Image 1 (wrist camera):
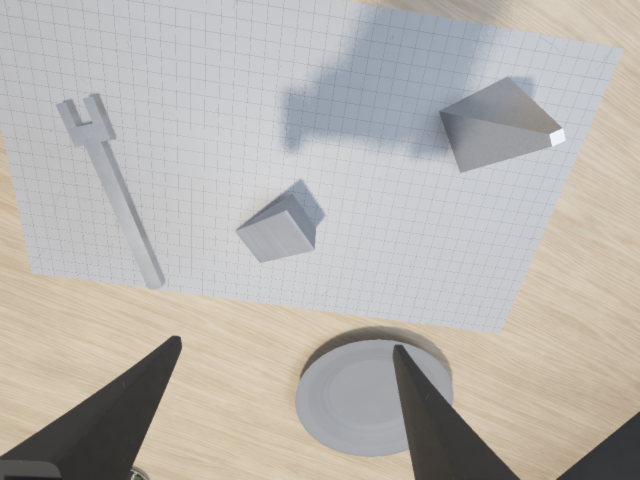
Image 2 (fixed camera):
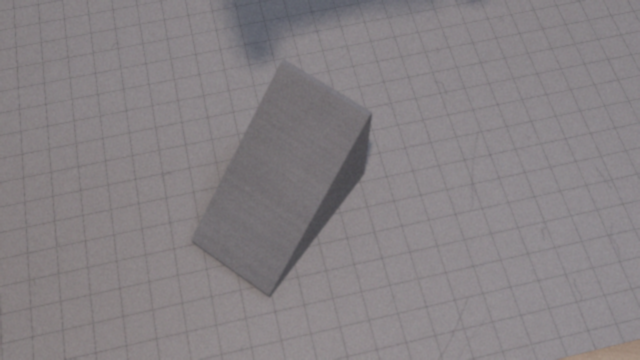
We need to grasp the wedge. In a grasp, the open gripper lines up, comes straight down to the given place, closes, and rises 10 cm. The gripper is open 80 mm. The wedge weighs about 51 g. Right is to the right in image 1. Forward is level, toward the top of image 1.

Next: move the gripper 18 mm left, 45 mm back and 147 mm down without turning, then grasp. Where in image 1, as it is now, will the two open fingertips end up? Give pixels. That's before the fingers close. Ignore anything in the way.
(238, 268) and (333, 272)

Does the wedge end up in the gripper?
No.

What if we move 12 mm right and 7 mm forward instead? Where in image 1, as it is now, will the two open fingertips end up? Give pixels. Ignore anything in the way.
(210, 326) and (426, 335)

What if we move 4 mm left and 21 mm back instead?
(179, 384) and (378, 391)

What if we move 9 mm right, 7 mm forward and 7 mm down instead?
(207, 317) and (413, 325)

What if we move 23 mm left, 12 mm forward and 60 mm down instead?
(180, 249) and (330, 255)
